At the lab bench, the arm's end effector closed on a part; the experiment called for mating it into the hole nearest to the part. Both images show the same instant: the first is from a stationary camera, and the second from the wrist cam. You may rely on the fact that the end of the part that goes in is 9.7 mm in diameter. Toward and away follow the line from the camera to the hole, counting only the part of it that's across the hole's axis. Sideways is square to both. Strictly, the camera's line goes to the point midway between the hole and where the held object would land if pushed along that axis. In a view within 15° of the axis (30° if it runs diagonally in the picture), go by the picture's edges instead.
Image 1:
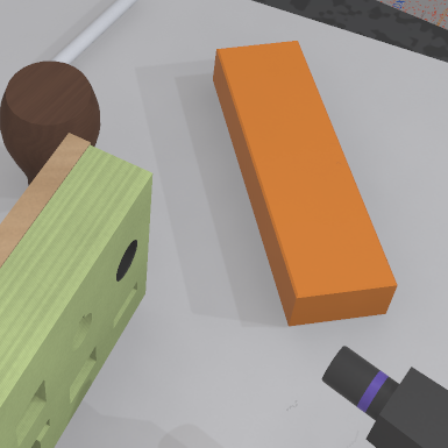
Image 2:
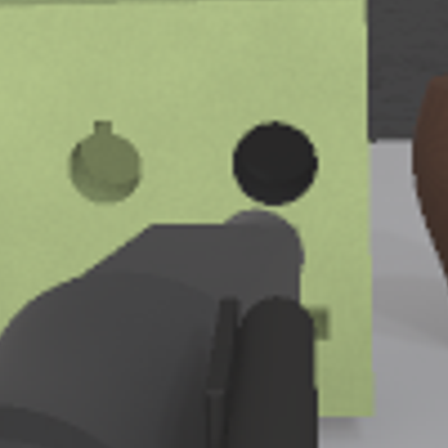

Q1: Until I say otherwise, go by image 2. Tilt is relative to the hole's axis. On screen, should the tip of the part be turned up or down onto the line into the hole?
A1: down

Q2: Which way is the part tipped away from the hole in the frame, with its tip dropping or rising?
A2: rising

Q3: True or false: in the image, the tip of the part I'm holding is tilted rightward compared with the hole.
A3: True

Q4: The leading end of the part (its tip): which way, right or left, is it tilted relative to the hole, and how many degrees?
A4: Right, 11°

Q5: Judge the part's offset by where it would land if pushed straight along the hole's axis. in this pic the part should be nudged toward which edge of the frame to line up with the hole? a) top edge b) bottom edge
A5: b

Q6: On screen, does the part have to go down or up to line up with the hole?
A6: Down

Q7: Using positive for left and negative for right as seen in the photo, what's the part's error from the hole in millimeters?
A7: +1 mm

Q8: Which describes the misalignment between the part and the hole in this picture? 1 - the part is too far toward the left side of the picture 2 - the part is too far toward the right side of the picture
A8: 1

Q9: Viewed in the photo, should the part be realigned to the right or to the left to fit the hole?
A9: Right
